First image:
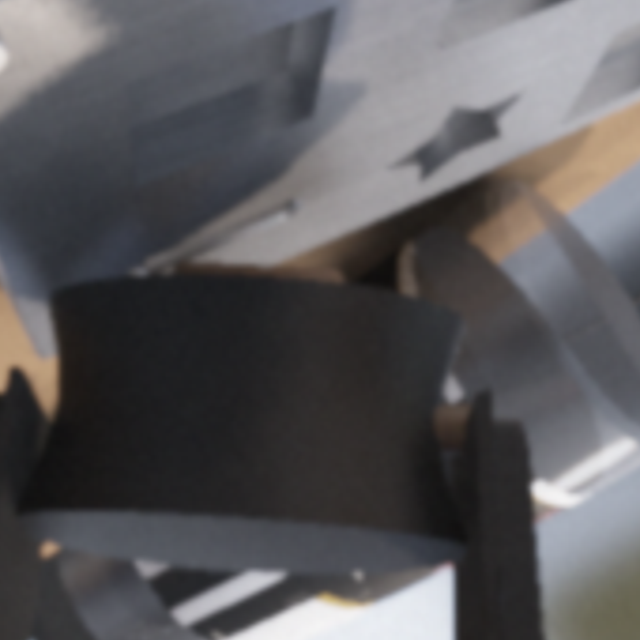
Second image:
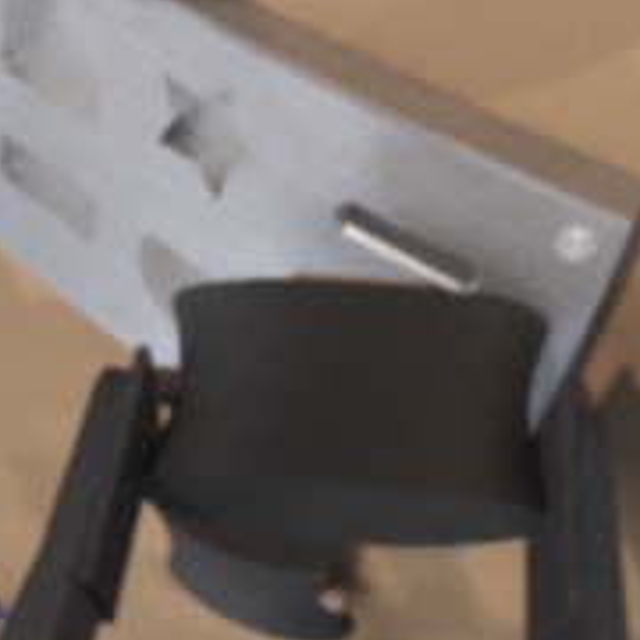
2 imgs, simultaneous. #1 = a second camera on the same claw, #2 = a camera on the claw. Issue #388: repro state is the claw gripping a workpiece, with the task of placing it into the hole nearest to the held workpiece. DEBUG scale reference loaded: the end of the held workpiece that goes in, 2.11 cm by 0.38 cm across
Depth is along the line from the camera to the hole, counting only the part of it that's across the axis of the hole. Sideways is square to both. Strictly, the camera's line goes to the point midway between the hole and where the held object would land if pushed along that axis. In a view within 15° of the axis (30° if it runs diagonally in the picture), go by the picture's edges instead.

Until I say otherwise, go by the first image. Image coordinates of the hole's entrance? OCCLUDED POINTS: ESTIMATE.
(220, 238)
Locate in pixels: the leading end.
(257, 272)
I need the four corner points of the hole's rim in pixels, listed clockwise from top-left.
(141, 264), (297, 199), (294, 214), (142, 277)
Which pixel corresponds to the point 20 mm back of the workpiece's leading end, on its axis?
(245, 424)
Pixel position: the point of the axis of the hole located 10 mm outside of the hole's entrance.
(254, 307)
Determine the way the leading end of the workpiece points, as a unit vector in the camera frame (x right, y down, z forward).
[0.05, -0.77, 0.64]
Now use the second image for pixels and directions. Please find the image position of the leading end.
(364, 284)
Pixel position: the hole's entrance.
(405, 247)
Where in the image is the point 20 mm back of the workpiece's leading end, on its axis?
(352, 412)
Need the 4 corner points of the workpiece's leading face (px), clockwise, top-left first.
(291, 270), (438, 282), (434, 297), (290, 284)
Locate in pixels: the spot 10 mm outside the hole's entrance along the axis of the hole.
(367, 285)
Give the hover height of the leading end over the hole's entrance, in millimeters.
7
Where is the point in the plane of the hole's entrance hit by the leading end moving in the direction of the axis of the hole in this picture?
(390, 258)
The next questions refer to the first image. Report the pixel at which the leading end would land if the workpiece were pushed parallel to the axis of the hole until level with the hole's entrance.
(232, 223)
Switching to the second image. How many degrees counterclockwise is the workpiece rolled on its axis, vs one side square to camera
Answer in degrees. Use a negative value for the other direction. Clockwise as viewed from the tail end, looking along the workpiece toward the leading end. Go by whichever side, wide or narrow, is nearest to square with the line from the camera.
-2.5
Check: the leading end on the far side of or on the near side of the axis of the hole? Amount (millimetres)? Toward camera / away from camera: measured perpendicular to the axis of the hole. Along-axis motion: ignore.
4 mm to the far side
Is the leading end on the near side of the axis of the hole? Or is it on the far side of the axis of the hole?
Far side
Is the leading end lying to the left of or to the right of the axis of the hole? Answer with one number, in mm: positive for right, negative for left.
0
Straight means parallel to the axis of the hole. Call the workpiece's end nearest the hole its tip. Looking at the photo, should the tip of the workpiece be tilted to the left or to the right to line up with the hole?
To the right.
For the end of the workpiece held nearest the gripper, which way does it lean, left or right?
right
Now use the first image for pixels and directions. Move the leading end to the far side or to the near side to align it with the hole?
Far side
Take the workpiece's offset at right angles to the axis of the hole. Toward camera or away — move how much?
3 mm away from the camera.
